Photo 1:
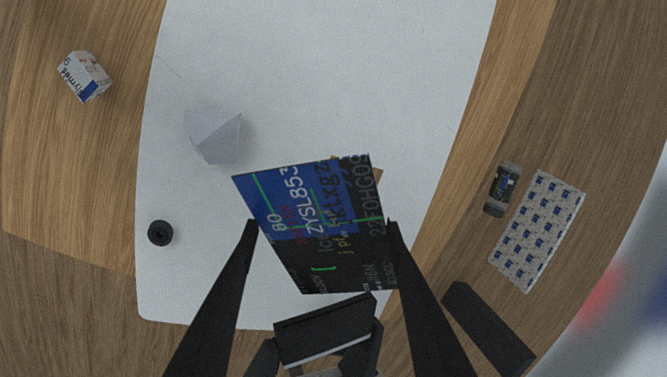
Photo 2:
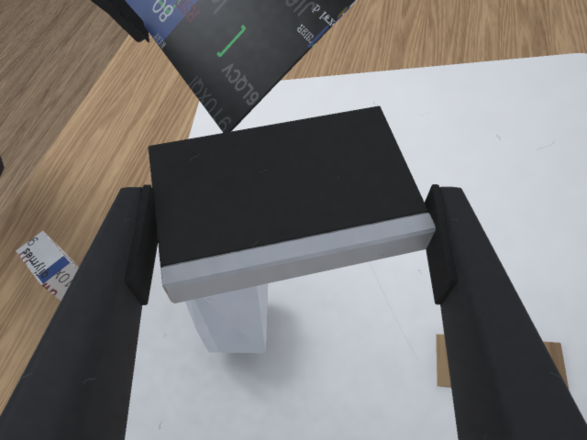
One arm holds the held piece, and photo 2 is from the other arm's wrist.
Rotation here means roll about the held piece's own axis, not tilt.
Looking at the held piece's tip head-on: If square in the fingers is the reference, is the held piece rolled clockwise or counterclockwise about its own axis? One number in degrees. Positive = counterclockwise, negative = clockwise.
7
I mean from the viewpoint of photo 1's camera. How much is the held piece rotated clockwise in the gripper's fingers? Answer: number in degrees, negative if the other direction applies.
7
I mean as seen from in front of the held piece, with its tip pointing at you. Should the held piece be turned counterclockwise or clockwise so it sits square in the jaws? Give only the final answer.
Clockwise
